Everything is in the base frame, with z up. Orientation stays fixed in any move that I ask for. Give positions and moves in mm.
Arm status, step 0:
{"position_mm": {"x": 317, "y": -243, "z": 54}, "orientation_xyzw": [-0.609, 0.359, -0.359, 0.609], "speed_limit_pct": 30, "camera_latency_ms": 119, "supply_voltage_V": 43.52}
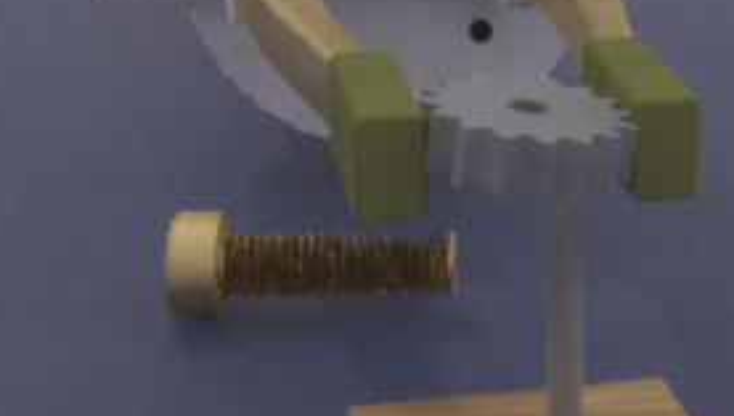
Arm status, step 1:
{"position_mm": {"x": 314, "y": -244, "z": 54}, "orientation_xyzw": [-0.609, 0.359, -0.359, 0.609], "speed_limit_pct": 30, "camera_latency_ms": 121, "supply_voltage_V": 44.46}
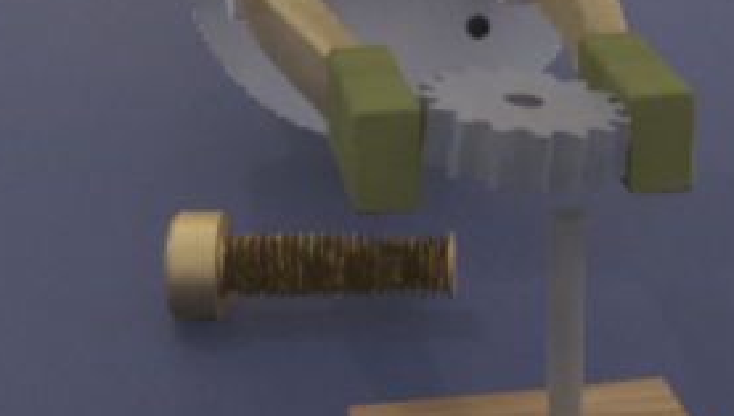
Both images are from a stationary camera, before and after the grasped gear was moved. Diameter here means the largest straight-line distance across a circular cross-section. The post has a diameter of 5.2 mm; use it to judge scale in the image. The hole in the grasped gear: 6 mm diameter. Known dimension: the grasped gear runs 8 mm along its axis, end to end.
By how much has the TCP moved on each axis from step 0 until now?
{"x": -3, "y": -1, "z": 0}
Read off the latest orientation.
[-0.609, 0.359, -0.359, 0.609]
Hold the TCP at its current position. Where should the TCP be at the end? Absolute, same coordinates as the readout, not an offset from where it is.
{"x": 314, "y": -244, "z": 54}
